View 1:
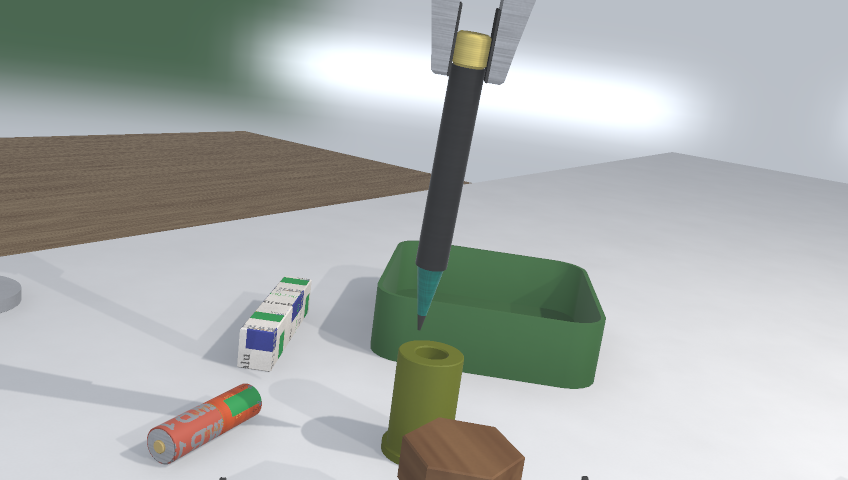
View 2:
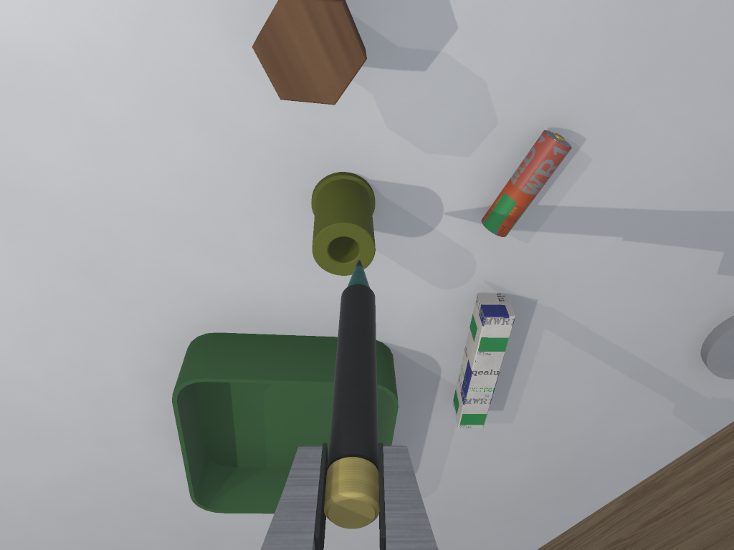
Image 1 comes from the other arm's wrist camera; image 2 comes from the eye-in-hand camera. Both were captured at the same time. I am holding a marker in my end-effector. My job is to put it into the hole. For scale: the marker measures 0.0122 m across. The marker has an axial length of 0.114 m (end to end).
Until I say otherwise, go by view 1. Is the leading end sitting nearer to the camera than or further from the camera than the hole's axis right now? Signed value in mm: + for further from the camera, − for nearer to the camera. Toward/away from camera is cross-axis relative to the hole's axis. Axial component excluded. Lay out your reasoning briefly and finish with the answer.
View 1: leading end at [419, 329], hole at [431, 352]
View 2: leading end at [359, 261], hole at [343, 250]
Let g be the gap along the axis, d the offset away from view 1's camera, and s the offset to the right in view 1
s ≈ -6.1 mm
In view 1 it looks 8.1 mm out along the axis: 0.93 g + 0.37 d = 8.1
In view 2 it looks 4.4 mm out along the axis: 0.55 g + 0.83 d - 0.03 s = 4.4
Solving: g = 9.1 mm, d = -0.9 mm
Answer: -0.9
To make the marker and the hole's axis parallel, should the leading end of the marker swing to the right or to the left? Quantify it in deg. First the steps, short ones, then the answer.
Leading end at [419, 329]
50 mm back along its center line: [441, 209]
If it were straight, that would be at [435, 205]
The difference has a component of 6.3 px to the right
At about 2.68 px/mm, that's 6.3 / 2.68 = 2.4 mm
Its rear end leans asin(2.4 / 50) = 3° that way, so its leading end points to the left
Answer: Right, 3°
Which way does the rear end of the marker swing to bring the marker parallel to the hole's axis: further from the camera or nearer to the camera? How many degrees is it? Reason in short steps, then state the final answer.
If it were straight, the marker would be seen about 70° from end-on
It's seen about 64° from end-on
Its rear end leans 70 - 64 = 6° nearer to the camera, so its leading end points further from the camera
Answer: Further, 6°
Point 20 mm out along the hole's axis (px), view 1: [438, 304]
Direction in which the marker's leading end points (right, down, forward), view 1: [-0.17, 0.93, 0.33]
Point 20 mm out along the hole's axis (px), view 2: [344, 279]
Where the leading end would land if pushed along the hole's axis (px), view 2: [358, 248]
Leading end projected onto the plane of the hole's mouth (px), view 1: [416, 351]
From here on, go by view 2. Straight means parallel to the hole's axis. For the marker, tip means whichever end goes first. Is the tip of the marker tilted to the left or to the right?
The tip is tilted to the right.
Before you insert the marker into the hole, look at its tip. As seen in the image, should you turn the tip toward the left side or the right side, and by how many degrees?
The left side, 2 degrees
